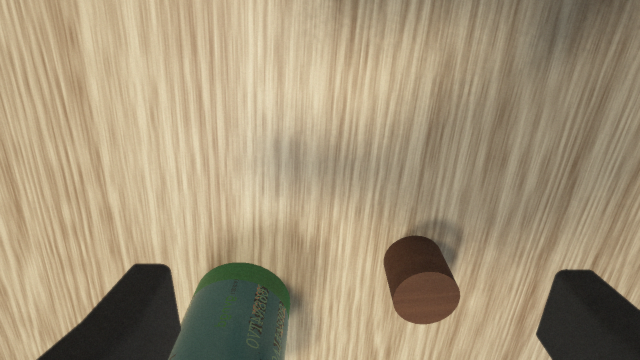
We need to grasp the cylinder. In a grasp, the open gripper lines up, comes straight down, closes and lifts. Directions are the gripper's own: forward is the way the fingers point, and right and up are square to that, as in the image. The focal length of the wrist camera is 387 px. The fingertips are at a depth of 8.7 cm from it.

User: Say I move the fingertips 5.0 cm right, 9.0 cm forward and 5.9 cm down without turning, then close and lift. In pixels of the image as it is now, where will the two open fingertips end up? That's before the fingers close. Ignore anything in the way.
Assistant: (353, 269) and (519, 271)

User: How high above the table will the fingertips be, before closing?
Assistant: 2.0 cm

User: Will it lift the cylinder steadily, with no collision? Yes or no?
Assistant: Yes

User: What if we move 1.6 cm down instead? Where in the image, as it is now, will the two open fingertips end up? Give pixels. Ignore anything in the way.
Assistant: (185, 351) and (528, 356)

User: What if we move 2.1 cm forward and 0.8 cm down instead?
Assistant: (205, 269) and (499, 273)

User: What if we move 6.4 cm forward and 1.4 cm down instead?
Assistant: (237, 215) and (449, 218)

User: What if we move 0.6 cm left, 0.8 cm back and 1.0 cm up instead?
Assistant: (124, 287) and (551, 293)

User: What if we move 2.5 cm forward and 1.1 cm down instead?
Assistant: (209, 271) and (491, 275)

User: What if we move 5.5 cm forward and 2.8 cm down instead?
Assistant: (235, 258) and (450, 261)
